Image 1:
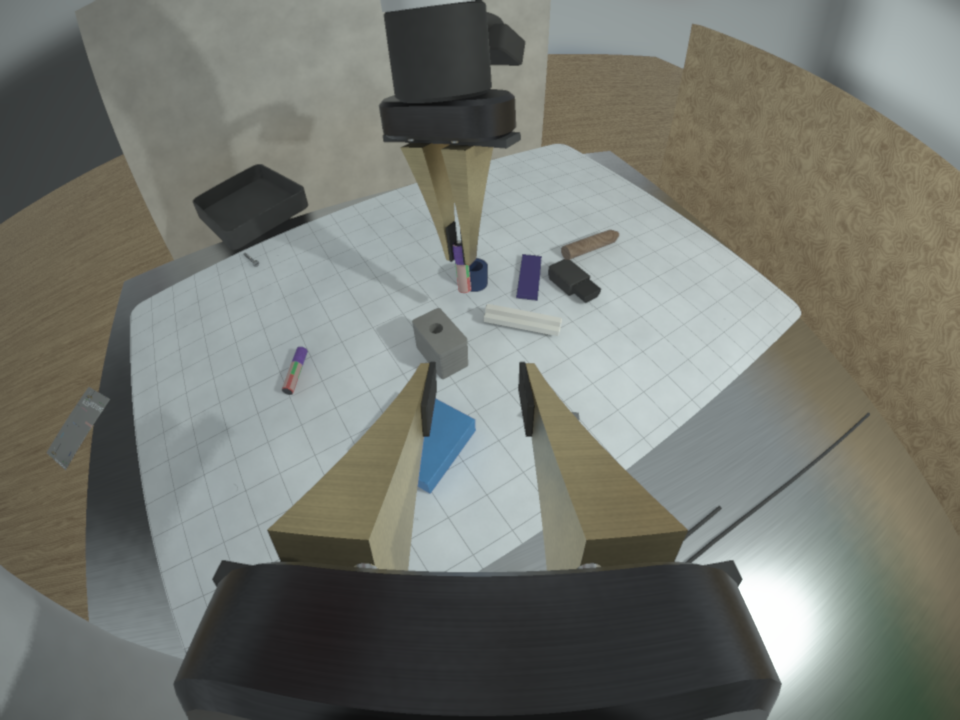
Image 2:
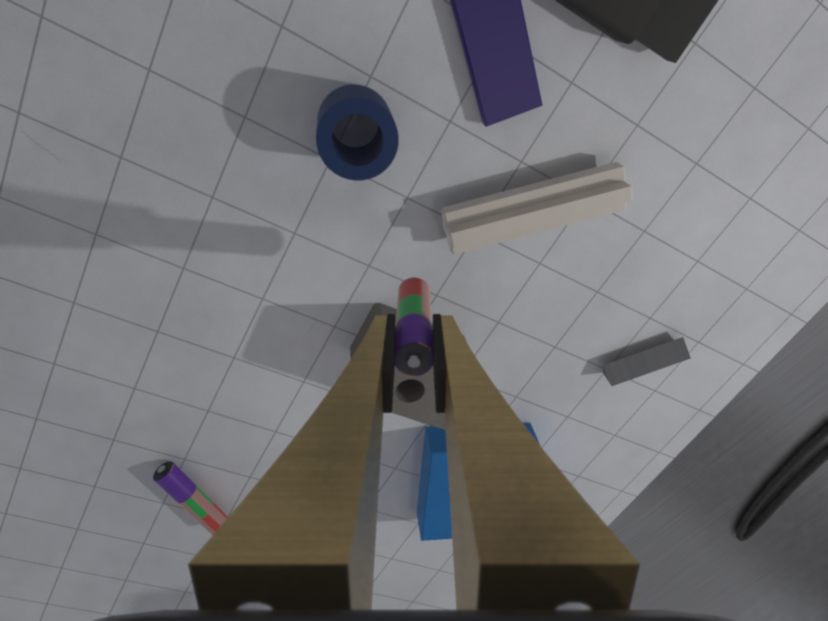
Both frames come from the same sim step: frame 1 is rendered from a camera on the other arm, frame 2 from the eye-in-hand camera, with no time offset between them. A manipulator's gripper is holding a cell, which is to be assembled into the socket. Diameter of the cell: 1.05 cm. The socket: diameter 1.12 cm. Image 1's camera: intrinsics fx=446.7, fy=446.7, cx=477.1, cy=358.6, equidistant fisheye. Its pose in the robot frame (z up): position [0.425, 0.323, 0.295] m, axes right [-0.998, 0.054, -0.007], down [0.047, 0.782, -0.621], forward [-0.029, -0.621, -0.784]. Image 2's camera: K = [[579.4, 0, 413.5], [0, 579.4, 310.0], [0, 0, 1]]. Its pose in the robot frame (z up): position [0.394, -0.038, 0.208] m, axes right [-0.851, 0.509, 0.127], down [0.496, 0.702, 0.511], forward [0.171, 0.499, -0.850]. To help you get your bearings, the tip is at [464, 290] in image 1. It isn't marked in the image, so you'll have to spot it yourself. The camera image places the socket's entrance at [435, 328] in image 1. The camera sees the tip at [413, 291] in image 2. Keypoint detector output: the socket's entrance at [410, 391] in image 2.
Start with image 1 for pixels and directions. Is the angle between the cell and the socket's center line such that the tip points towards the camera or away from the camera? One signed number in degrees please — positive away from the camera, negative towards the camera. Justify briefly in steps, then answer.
Tip at [464, 290]
30 mm back along its center line: [461, 258]
If it were straight, that would be at [463, 261]
The difference has a component of 3.7 px away from the camera
At about 0.8 px/mm, that's 3.7 / 0.8 = 4.6 mm
Its rear end leans asin(4.6 / 30) = 9° that way, so its tip points towards the camera
Answer: -9
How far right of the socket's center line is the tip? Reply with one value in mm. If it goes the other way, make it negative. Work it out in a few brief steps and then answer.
Tip at [464, 290], socket at [435, 328]
Gap along the axis ≈ 4.1 mm
Pushed straight in, it lands at [464, 293]
Its miss has a component of 31.2 px right
Scale that way ≈ 1.25 px/mm
Offset = 31.2 / 1.25 = 25.0 mm
Answer: 25.0
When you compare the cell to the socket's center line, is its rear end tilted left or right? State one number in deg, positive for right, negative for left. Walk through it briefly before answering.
Tip at [464, 290]
30 mm back along its center line: [461, 258]
If it were straight, that would be at [463, 261]
The difference has a component of 2.0 px left
At about 1.28 px/mm, that's 2.0 / 1.28 = 1.6 mm
Its rear end leans asin(1.6 / 30) = 3° that way, so its tip points right
Answer: -3
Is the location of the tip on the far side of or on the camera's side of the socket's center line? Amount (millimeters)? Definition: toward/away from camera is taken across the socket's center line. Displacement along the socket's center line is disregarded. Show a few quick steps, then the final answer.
Image 1: tip at [464, 290], socket at [435, 328]
Image 2: tip at [413, 291], socket at [410, 391]
Let g be the gap along the axis, d the offset away from image 1's camera, and s the offset to the right in image 1
s ≈ 25.0 mm
In image 1 it looks 28.8 mm out along the axis: 0.68 g + 0.73 d - 0.04 s = 28.8
In image 2 it looks -31.2 mm out along the axis: 0.64 g - 0.7 d - 0.32 s = -31.2
Solving: g = 4.2 mm, d = 36.9 mm
Answer: far side, 36.9 mm
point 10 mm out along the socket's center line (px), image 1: [434, 319]
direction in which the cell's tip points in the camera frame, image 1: [0.07, 0.73, 0.68]
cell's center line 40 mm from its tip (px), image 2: [413, 352]
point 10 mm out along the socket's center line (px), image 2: [413, 408]
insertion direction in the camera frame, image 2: [-0.13, -0.51, 0.85]
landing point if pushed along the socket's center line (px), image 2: [412, 285]
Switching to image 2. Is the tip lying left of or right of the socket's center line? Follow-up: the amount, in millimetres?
right, 8.8 mm
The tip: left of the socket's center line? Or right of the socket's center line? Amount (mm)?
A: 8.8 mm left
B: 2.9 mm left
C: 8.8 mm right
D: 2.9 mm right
C
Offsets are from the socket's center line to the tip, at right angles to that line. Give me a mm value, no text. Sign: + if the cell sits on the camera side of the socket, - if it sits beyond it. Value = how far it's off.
43.6
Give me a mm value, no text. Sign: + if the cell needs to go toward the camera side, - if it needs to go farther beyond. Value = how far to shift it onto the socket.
-43.6
